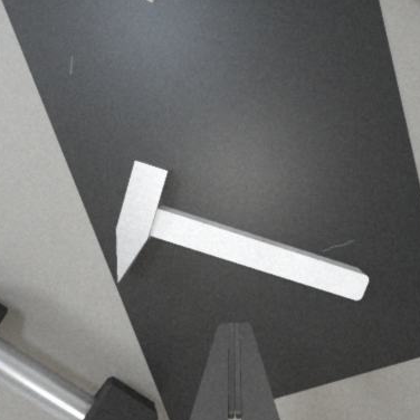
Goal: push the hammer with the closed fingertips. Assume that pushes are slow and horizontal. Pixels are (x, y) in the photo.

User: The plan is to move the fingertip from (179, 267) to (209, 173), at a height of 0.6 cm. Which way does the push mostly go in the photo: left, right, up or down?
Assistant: up

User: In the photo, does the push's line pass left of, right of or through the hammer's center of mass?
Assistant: Right of it

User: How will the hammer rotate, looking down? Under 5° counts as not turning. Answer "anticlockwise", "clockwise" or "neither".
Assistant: anticlockwise
